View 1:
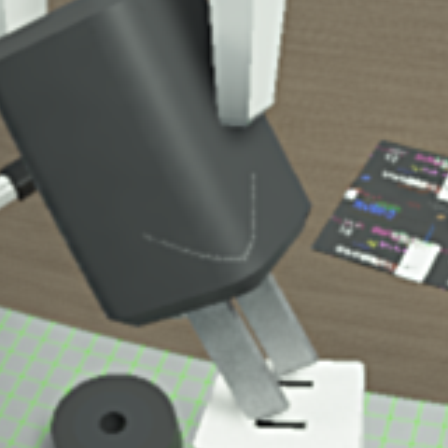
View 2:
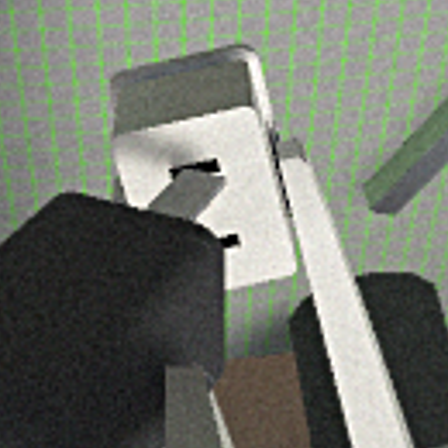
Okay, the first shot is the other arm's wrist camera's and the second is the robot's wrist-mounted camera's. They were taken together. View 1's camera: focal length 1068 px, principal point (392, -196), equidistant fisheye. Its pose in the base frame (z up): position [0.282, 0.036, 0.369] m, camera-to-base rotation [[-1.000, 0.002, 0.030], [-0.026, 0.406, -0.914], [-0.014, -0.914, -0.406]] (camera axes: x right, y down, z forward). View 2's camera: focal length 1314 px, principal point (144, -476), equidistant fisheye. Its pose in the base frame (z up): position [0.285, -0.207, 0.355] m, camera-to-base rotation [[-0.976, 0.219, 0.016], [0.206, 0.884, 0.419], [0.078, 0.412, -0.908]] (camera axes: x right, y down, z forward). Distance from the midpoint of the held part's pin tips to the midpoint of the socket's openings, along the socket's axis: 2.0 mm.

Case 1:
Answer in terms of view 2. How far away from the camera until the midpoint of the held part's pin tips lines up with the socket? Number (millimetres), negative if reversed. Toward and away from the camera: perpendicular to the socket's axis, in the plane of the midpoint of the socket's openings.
0.2
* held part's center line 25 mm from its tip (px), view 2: (122, 304)
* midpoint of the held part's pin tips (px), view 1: (285, 390)
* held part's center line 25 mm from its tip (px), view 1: (199, 237)
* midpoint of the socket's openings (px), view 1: (284, 403)
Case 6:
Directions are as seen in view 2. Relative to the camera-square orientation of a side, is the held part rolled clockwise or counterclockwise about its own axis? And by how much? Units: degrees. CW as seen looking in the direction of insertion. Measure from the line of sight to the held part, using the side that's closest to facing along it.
33 degrees counterclockwise
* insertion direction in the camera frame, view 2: [0.03, 0.06, 1.00]
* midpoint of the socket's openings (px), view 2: (205, 207)
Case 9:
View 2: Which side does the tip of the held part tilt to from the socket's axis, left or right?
right
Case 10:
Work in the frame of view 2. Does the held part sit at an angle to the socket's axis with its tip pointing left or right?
right
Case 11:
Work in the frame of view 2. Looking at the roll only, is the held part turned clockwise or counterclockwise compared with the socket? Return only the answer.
clockwise
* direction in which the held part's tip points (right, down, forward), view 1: [0.44, 0.89, -0.08]
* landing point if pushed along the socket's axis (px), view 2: (206, 206)
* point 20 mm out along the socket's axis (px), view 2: (207, 274)
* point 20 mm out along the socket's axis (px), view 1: (281, 273)
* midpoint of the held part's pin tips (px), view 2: (206, 212)
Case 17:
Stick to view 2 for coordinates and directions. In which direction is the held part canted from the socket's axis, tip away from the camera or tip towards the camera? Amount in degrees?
5 degrees towards
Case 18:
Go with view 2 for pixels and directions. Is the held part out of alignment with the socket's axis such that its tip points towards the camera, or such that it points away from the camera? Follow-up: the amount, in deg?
5 degrees towards
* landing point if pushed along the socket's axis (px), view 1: (286, 403)
